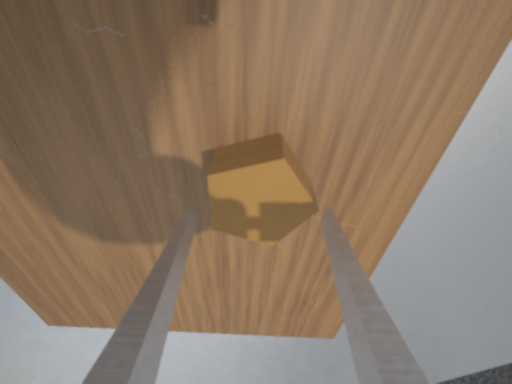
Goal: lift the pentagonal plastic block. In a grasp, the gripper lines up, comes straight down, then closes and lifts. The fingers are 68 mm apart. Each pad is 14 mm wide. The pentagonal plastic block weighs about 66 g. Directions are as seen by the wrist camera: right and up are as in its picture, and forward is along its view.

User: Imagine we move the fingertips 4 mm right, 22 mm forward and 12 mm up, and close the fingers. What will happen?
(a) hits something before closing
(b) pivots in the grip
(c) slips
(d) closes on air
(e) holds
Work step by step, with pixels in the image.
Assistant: Open fingertips: [209, 193] and [319, 193]
Their height above the table: 9 mm
Way in: clear.
The fingers overlap it by 19 mm from their tips.
Width at the pads: 60 mm
Once gripped, the pads press on it head-on.
Weight: about 66 g
Center of mass: [259, 191], 6 mm horizontally from the middle of where it's gripped
The pads can hold that.
Answer: e

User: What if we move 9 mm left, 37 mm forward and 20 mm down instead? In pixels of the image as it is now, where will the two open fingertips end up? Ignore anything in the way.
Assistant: [194, 239] and [294, 239]

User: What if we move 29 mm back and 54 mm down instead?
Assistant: [178, 350] and [341, 352]

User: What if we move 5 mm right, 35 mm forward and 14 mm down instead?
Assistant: [214, 232] and [315, 232]
